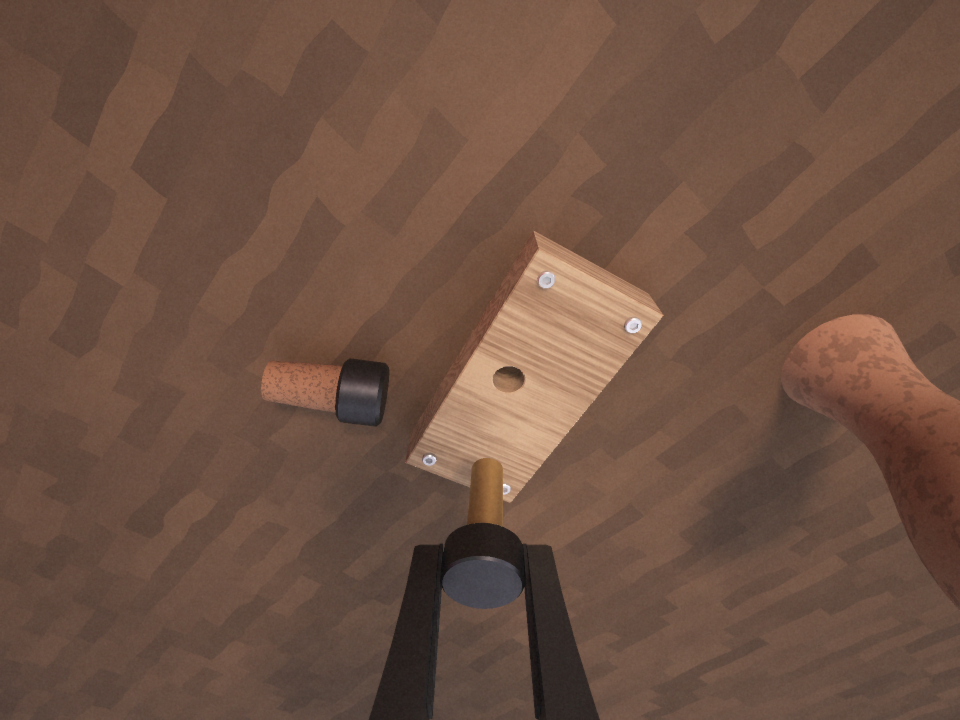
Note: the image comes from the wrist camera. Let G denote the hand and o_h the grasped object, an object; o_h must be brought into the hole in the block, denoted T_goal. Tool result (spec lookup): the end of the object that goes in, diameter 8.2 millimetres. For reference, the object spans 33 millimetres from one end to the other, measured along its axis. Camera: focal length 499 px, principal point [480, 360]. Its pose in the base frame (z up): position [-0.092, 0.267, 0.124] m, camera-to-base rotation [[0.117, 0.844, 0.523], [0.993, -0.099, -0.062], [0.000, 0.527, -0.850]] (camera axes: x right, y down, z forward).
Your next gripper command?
Swing the object's rear end 3° right, pivoting on its tip. Move the object 7 mm right and 17 mm towards the camera. Then push it straight in.
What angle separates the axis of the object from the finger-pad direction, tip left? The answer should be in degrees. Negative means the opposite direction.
-3
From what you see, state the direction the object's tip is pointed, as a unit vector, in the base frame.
[0.01, 0.04, -1.00]
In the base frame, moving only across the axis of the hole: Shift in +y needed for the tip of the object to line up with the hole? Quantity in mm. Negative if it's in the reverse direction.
8
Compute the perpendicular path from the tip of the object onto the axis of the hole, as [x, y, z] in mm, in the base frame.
[-16.2, 7.7, 0.0]
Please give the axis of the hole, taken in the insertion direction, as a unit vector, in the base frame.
[0.00, 0.00, -1.00]
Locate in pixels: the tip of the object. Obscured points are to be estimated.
[487, 469]
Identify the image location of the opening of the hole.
[508, 380]
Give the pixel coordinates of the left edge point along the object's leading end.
[471, 469]
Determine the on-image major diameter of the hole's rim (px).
32
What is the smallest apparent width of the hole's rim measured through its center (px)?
26
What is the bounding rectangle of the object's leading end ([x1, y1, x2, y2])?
[471, 458, 502, 481]
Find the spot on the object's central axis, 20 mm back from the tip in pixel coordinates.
[484, 533]
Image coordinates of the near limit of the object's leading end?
[486, 457]
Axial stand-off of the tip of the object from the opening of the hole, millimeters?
16 mm
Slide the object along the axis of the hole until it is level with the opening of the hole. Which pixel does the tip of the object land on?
[486, 429]
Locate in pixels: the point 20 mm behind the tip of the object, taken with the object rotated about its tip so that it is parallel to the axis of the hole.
[488, 533]
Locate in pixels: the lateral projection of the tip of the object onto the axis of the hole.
[511, 417]
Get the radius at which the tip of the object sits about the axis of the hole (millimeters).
18
